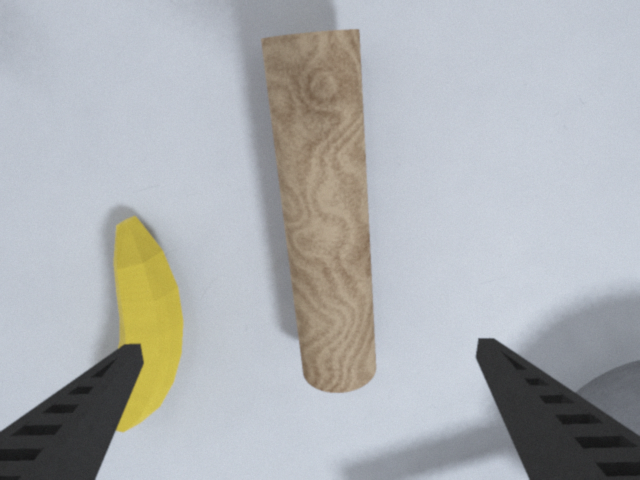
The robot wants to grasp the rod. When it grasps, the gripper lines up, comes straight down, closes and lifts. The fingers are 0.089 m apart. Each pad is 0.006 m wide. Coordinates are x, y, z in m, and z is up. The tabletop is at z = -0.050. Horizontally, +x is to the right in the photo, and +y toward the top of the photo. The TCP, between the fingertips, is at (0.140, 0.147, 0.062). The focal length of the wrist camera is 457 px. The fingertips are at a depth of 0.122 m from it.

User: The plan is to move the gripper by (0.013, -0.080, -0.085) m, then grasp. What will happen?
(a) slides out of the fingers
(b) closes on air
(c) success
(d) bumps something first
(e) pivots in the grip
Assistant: a

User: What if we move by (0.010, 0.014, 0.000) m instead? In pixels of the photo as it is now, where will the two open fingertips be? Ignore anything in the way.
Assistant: (174, 306) and (523, 300)

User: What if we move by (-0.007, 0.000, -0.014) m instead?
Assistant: (132, 325) and (436, 320)
